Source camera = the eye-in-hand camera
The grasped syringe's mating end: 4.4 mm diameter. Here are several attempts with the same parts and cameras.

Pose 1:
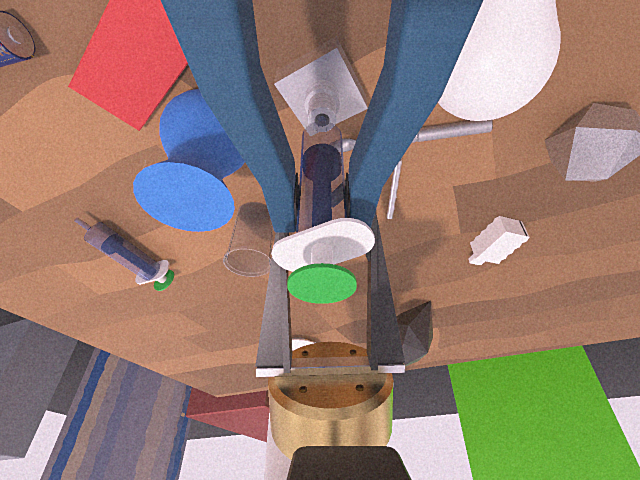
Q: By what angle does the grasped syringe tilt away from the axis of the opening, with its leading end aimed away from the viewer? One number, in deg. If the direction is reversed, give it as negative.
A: 0

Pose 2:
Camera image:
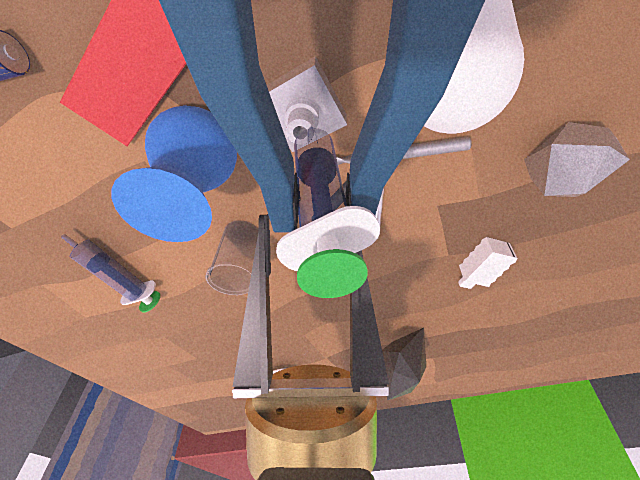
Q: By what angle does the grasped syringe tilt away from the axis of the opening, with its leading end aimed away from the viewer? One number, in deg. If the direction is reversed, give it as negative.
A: 1
